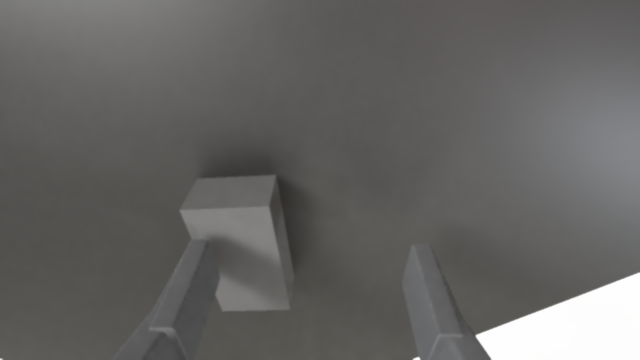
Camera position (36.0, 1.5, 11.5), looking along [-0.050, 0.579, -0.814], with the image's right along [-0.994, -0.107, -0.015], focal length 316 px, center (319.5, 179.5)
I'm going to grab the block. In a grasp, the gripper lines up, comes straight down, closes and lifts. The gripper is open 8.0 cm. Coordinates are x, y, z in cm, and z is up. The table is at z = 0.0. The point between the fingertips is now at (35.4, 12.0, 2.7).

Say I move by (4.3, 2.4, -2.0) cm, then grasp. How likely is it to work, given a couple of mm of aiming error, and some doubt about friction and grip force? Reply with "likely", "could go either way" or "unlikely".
likely
